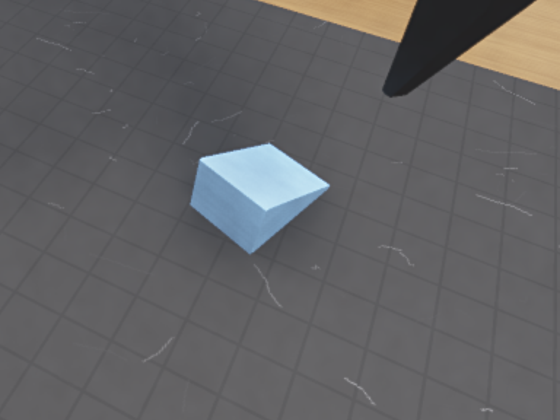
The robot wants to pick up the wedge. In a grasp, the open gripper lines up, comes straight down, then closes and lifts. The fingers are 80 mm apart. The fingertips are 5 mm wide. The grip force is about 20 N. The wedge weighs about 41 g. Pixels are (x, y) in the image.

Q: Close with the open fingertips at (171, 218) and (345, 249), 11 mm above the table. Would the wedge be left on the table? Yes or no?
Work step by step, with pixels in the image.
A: Way in: clear.
The fingers overlap it by 22 mm from their tips.
They meet a corner or a slope.
That's too steep for friction to hold.
Answer: Yes
